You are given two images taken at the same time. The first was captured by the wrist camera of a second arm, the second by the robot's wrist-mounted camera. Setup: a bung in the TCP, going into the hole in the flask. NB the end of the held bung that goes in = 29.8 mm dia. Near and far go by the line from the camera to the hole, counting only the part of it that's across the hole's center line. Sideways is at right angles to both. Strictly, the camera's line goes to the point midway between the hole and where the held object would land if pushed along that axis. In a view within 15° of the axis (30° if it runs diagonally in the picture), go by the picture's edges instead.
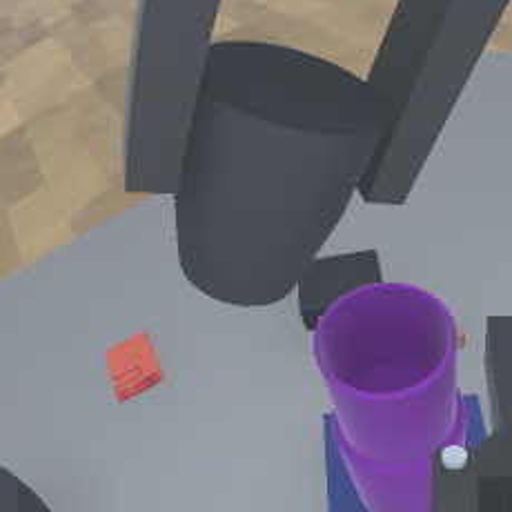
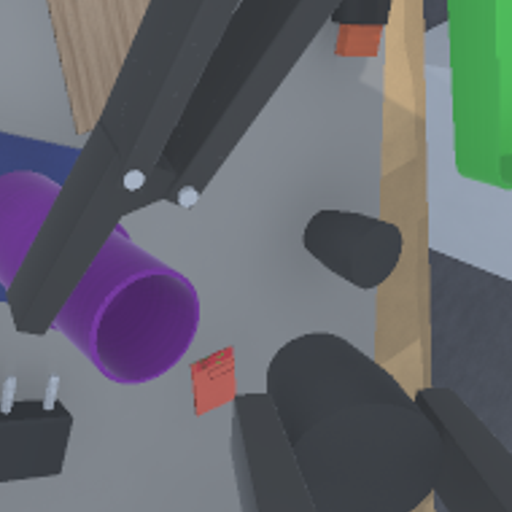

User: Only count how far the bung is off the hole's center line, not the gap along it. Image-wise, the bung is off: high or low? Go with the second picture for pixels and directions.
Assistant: High
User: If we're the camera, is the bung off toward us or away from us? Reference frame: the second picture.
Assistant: away from us
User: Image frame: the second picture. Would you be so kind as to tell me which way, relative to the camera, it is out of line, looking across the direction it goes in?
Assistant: Away from the camera
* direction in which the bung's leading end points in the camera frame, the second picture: [-0.04, -0.46, 0.89]
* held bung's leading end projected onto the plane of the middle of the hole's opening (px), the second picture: (222, 312)
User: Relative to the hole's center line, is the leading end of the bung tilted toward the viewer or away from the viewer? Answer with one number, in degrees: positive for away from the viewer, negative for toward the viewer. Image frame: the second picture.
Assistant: 21.3
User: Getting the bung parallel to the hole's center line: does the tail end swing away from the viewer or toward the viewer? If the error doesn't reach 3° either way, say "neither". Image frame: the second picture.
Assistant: away
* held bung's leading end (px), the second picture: (313, 373)
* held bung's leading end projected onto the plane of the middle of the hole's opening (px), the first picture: (284, 369)
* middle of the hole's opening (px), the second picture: (147, 328)
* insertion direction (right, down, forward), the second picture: [-0.50, -0.41, 0.76]
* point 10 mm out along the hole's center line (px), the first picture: (379, 310)
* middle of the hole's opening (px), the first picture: (384, 336)
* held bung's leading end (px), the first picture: (239, 262)
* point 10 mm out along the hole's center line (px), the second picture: (167, 345)
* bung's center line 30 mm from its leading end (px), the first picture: (279, 117)
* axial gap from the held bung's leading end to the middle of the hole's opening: 37.0 mm
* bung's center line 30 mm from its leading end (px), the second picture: (353, 451)
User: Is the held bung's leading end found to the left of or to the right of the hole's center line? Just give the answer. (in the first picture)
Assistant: left
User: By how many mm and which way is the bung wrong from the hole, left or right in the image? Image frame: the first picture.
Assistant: 24.5 mm left
